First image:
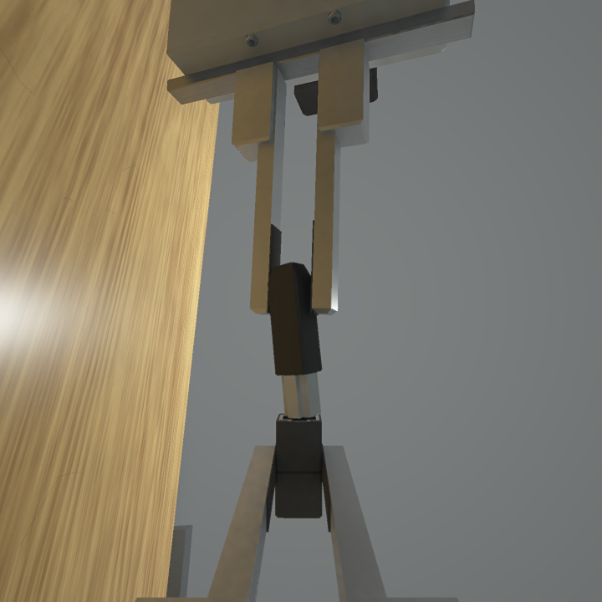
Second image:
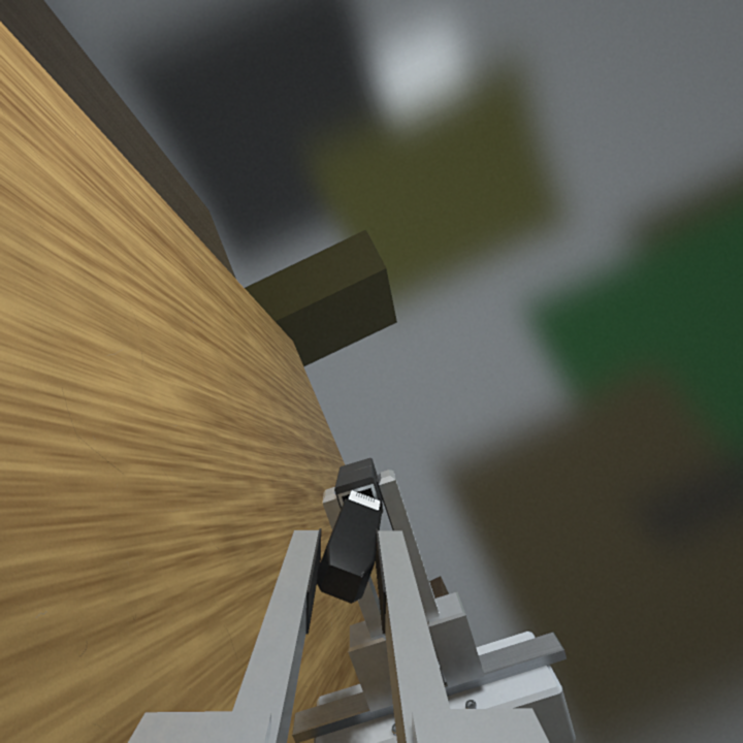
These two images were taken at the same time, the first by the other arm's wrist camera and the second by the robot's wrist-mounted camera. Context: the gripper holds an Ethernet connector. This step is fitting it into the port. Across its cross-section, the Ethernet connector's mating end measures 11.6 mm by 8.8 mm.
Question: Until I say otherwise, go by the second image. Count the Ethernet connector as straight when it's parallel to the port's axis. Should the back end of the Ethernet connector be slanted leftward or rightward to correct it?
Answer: It should be slanted rightward.

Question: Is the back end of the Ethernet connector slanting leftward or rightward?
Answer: It slants leftward.

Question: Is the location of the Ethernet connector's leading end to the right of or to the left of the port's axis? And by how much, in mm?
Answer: Right, 2 mm

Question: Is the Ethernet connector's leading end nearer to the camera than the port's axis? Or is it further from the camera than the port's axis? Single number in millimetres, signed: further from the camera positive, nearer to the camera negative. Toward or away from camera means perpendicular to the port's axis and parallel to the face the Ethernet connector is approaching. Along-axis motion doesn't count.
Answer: 1

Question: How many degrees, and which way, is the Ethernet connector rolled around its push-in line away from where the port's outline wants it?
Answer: 36° clockwise.

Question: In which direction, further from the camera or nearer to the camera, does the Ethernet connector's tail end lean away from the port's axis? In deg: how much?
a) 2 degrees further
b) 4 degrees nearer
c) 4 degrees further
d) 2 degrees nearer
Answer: a

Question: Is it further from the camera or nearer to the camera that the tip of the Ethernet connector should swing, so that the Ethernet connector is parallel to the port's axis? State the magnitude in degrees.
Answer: Further, 2 degrees
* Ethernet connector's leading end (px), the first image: (302, 415)
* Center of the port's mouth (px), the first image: (299, 417)
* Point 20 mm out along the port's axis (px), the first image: (299, 362)
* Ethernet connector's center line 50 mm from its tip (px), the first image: (290, 280)
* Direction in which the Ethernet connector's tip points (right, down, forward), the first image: [0.10, 0.99, -0.13]
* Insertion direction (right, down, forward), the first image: [0.00, 0.99, -0.13]
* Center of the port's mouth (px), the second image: (358, 500)
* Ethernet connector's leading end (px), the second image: (363, 503)
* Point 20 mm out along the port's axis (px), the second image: (357, 520)
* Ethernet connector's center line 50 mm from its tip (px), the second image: (344, 572)
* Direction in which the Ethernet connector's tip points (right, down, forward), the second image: [0.08, -0.08, 0.99]
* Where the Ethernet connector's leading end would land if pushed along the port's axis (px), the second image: (363, 502)
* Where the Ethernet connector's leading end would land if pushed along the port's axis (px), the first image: (302, 418)

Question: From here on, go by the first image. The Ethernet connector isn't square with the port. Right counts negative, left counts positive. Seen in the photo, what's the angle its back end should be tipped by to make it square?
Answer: -6°
